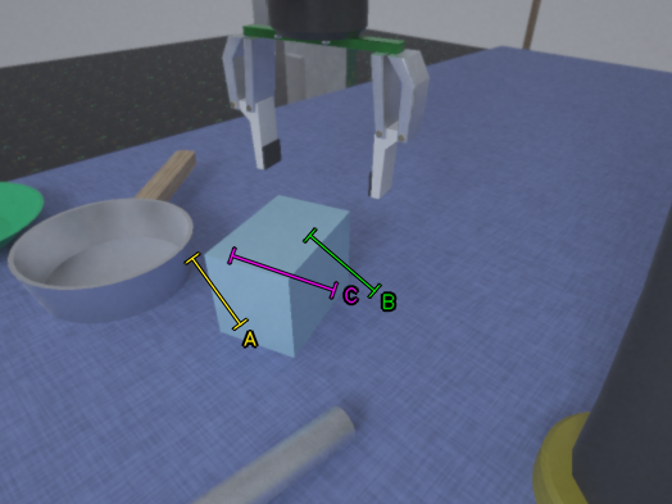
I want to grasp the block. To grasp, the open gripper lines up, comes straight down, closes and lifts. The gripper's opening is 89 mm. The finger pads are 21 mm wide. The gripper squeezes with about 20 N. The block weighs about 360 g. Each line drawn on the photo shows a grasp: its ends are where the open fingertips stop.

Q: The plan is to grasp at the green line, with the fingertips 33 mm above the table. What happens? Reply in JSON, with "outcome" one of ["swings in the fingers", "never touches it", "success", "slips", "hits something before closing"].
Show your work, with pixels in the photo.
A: Open fingertips: (309, 235) and (374, 290)
Way in: a finger hits the block at (296, 200).
Answer: {"outcome": "hits something before closing"}
